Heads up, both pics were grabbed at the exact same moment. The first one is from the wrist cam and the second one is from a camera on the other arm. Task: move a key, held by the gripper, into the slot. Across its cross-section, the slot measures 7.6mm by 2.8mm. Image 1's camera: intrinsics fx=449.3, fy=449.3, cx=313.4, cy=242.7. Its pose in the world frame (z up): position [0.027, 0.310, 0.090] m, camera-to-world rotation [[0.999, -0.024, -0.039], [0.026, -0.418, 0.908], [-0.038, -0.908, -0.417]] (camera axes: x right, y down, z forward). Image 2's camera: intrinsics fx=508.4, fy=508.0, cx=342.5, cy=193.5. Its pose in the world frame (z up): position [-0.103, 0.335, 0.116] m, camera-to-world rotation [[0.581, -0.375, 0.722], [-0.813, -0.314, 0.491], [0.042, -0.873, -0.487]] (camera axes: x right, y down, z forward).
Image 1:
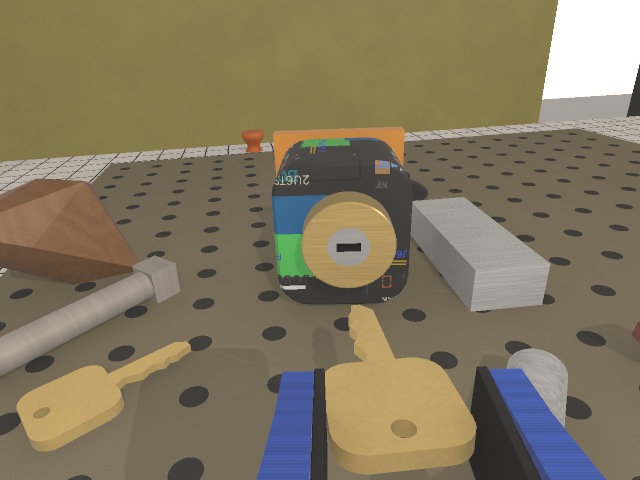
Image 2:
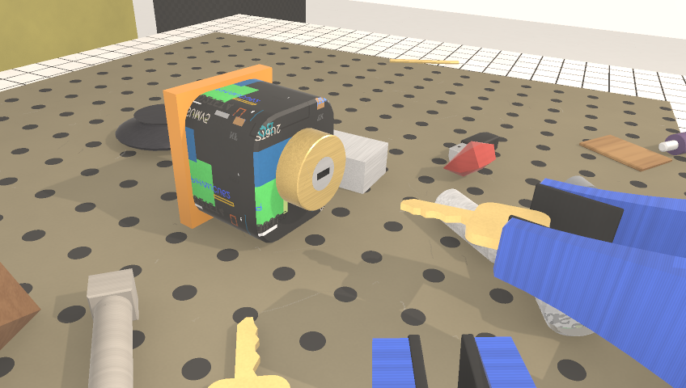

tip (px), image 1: (355, 309)
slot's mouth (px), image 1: (348, 247)
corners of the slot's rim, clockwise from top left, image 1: (336, 243), (361, 243), (361, 251), (336, 251)
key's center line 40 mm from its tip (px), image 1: (399, 427)
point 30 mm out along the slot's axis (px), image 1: (354, 298)
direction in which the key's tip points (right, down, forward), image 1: [-0.09, -0.33, 0.94]
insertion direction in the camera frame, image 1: [0.03, -0.42, 0.91]
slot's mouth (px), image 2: (323, 173)
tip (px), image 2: (401, 204)
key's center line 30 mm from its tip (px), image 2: (490, 223)
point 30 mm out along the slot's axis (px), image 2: (392, 199)
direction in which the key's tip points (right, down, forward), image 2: [-0.88, -0.19, 0.44]
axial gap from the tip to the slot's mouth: 33.7 mm
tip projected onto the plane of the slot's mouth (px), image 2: (323, 175)
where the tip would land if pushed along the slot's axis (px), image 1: (349, 249)
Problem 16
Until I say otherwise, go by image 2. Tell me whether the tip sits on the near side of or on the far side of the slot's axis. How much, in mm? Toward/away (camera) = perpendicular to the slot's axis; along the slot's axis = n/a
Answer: far side, 0.5 mm
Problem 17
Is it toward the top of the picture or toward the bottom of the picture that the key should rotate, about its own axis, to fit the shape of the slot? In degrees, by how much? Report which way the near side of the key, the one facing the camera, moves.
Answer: 0 deg
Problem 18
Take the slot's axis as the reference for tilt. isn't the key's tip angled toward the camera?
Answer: yes
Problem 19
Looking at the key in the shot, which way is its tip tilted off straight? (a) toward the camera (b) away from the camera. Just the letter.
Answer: a
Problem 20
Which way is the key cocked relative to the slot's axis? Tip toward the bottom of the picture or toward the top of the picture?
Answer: down
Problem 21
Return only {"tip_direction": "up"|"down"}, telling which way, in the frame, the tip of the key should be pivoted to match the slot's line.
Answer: {"tip_direction": "up"}
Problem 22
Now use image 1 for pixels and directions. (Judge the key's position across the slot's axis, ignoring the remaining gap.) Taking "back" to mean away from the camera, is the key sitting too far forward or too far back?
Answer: too far back
